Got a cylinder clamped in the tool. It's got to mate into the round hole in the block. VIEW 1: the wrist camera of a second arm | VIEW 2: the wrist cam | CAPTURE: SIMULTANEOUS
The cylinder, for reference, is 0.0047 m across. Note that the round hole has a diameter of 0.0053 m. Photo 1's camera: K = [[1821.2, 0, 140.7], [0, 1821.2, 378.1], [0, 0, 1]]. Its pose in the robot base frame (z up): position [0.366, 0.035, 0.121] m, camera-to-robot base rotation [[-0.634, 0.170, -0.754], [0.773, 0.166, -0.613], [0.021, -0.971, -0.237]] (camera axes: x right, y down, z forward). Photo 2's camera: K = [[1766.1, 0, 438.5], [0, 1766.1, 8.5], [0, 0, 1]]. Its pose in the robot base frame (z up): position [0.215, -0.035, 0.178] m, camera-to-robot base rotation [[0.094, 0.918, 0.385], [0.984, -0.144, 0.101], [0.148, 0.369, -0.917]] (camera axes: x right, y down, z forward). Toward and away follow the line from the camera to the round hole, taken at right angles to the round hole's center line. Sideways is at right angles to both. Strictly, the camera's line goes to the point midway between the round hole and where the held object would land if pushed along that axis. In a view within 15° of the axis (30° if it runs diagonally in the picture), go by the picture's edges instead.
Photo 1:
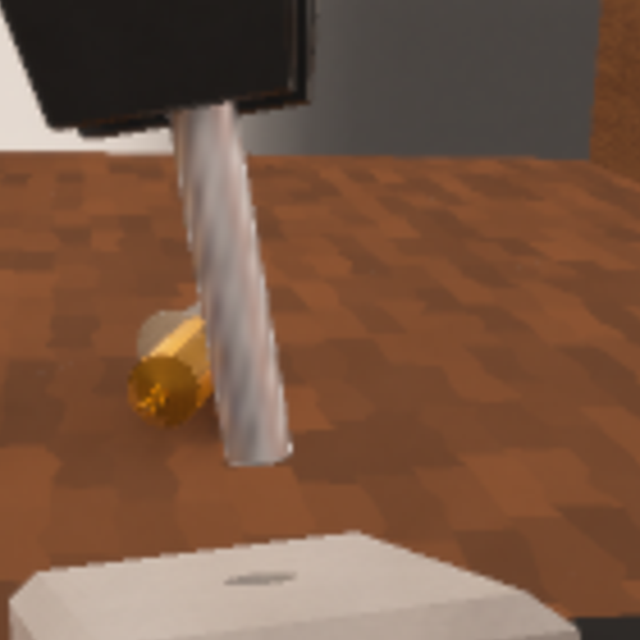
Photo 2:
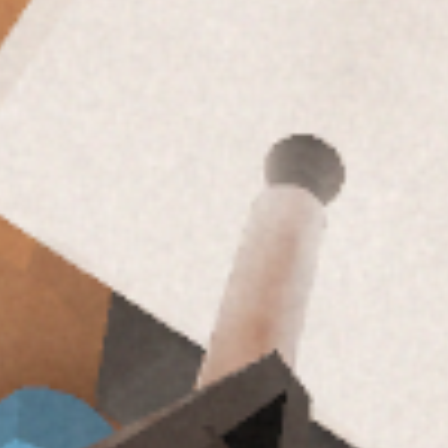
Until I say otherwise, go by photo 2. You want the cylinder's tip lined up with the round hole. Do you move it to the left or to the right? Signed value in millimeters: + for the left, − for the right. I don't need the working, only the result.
0.1
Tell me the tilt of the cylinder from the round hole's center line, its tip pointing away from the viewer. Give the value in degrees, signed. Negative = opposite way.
-5.9
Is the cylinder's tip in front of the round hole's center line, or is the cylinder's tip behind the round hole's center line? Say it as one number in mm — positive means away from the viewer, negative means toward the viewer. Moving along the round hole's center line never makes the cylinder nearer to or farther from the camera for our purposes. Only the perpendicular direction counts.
-0.9
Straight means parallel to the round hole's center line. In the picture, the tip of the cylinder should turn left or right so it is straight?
right
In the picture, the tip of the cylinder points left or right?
left
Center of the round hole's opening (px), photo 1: (260, 579)
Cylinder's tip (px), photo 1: (260, 460)
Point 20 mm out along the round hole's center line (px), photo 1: (231, 292)
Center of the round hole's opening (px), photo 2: (304, 172)
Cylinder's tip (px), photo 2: (288, 216)
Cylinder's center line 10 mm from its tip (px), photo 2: (262, 315)
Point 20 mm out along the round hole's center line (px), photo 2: (245, 326)
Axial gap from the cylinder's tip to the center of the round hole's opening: 8.2 mm
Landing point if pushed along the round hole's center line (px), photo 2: (309, 160)
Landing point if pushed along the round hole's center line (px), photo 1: (272, 577)
